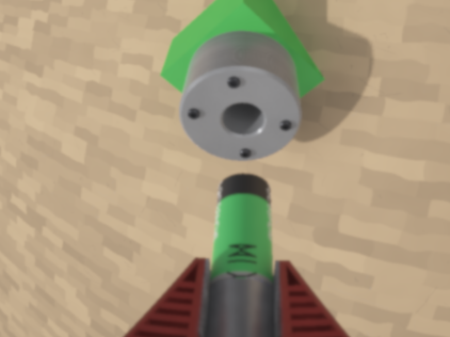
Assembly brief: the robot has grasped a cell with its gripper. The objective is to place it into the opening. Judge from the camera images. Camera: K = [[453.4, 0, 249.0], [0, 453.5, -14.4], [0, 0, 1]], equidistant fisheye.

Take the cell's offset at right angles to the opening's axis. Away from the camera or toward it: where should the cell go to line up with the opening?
Away from it
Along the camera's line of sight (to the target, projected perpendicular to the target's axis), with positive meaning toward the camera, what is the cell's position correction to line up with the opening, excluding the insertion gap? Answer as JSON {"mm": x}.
{"mm": -23.4}
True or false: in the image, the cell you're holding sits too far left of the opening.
False
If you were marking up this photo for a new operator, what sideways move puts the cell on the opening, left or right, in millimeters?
Left, 1.6 mm
